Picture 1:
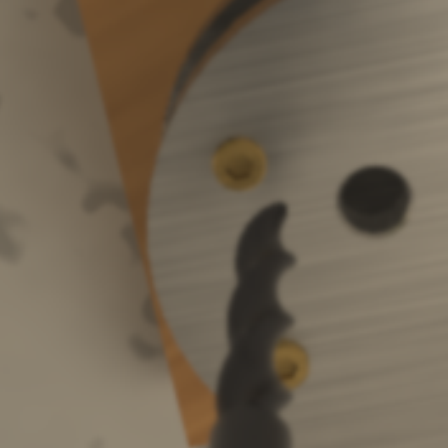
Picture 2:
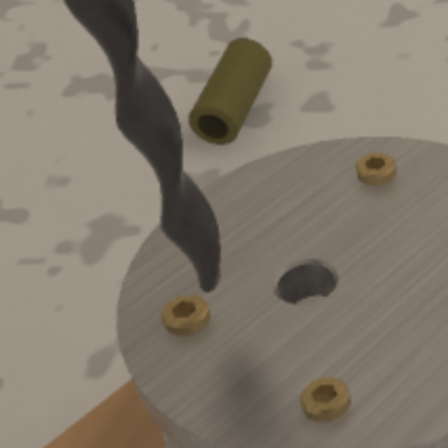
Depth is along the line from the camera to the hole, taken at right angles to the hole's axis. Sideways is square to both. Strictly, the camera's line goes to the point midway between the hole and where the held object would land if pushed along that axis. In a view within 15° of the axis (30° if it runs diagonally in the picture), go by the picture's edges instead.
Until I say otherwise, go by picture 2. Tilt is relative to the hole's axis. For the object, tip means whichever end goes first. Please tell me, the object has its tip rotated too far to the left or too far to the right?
Too far to the right.
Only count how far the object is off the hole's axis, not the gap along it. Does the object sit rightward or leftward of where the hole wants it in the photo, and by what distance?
Leftward, 9.9 mm
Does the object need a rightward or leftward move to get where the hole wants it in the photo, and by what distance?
Rightward, 9.9 mm
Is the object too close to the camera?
Yes.
